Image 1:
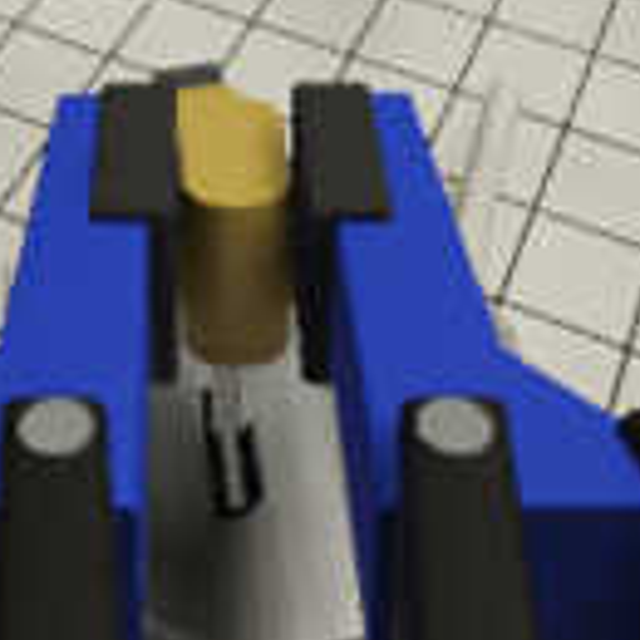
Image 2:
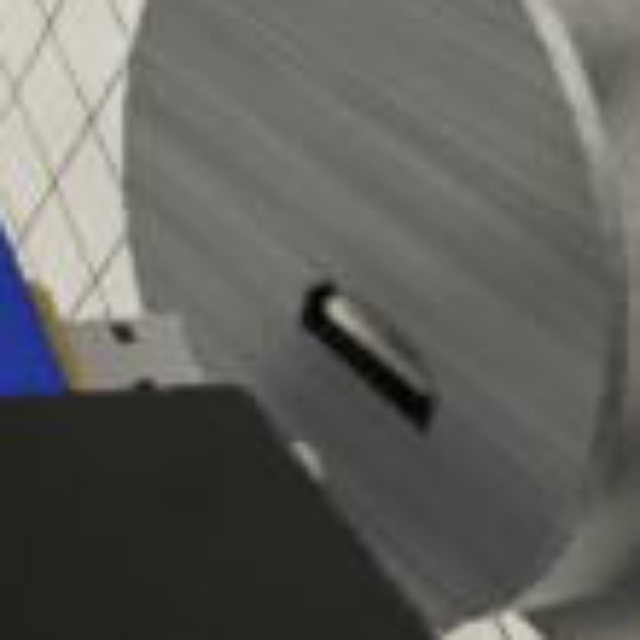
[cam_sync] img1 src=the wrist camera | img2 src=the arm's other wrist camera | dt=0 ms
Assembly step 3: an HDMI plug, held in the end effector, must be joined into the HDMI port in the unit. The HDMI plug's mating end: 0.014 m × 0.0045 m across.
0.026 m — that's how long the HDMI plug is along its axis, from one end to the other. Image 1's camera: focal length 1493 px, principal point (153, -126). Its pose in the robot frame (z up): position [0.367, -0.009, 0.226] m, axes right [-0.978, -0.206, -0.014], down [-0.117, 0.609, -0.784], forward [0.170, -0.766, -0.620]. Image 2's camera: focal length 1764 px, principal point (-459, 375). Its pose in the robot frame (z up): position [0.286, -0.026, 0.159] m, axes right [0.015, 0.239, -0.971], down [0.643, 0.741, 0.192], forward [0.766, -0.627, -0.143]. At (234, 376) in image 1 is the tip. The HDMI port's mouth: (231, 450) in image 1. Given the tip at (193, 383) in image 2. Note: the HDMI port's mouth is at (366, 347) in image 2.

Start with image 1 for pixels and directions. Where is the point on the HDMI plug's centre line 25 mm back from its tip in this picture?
(234, 160)
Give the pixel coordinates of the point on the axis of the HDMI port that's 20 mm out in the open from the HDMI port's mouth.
(235, 332)
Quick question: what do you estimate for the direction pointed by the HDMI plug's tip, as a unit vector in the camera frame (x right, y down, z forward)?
[0.02, 0.91, 0.42]
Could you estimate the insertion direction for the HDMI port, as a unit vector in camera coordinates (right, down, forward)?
[0.01, 0.78, 0.62]
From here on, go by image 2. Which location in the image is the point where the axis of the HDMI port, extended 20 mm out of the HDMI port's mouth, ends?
(98, 404)
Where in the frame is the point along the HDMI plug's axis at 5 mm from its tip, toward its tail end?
(119, 387)
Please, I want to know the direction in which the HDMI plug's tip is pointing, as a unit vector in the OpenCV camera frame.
[1.00, -0.06, -0.04]
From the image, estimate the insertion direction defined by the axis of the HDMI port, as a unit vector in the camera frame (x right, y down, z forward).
[0.97, -0.19, 0.14]
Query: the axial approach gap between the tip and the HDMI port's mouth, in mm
13.0 mm
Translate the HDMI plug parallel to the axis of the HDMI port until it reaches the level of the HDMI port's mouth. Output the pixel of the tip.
(366, 347)
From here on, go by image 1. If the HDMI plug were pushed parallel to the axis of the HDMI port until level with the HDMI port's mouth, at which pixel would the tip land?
(231, 450)
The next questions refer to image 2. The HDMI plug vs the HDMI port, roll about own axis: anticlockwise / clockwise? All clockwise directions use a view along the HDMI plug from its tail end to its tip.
clockwise
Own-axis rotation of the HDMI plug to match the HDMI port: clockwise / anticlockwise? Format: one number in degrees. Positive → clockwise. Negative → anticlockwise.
-5
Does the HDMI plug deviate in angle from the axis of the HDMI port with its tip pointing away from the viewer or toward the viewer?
toward
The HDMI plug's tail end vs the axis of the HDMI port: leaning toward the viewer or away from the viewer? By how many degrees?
away, 10 degrees
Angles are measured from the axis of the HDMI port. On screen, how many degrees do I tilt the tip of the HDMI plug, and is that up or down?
9°, up
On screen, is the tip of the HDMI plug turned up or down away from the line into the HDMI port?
down
